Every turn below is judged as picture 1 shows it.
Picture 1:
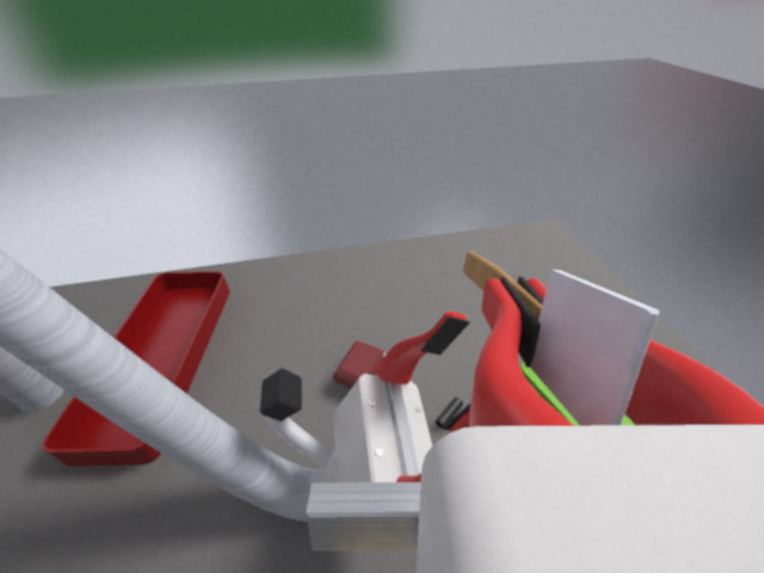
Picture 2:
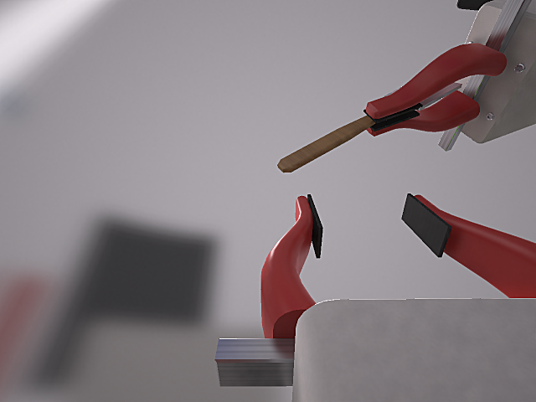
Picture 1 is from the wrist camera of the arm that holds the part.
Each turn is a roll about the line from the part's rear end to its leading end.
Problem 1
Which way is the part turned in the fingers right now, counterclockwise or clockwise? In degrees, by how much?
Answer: 8.9° clockwise
